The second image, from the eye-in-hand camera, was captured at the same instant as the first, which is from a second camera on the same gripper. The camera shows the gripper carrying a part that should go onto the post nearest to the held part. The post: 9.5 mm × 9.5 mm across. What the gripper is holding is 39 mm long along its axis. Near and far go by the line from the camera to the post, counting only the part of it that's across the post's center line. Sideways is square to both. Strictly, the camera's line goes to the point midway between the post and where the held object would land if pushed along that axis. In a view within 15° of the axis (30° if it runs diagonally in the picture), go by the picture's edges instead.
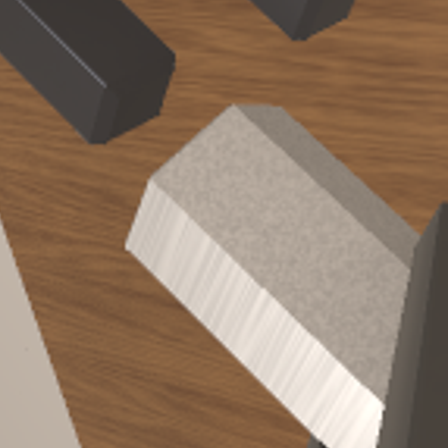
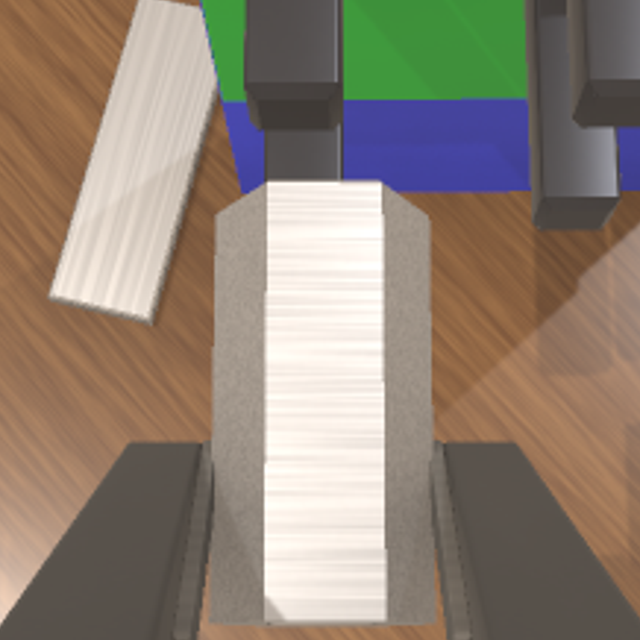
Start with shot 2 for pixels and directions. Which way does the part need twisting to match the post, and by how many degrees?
Counterclockwise, 2.4°

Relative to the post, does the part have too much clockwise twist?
Yes.

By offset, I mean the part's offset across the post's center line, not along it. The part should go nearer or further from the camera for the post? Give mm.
Further, 3 mm.

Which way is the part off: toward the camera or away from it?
Toward the camera, 3 mm.

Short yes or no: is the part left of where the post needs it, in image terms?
No
